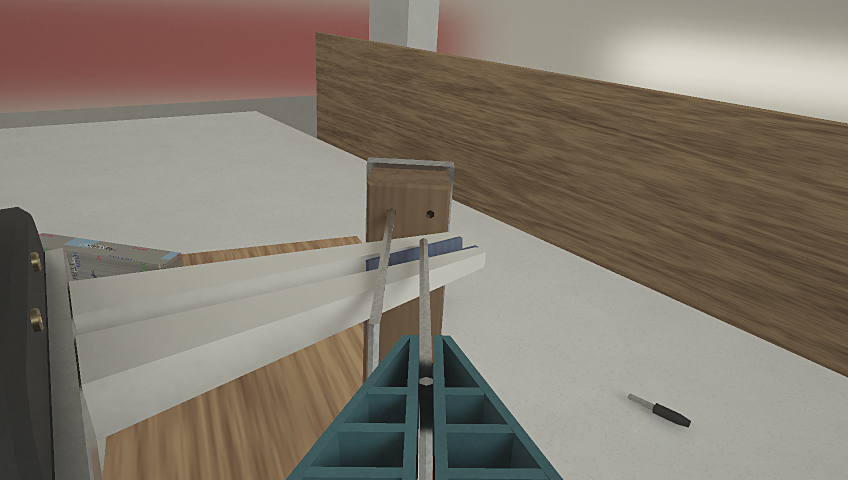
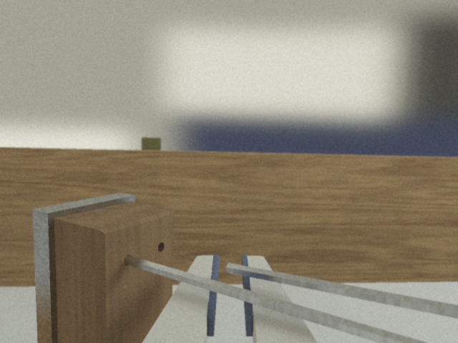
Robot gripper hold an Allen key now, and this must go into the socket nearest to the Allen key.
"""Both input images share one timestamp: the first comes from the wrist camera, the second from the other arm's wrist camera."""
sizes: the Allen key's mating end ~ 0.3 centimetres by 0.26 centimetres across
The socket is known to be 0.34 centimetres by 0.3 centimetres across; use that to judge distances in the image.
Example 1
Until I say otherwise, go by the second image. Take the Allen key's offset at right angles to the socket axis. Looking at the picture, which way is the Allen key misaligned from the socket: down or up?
Down
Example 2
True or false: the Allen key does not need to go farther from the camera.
False
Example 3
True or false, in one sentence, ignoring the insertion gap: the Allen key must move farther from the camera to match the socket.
True, it must move farther from the camera.
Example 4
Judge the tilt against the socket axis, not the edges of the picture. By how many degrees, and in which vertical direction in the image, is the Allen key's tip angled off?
3° down
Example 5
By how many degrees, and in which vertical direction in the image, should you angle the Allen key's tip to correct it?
3° up
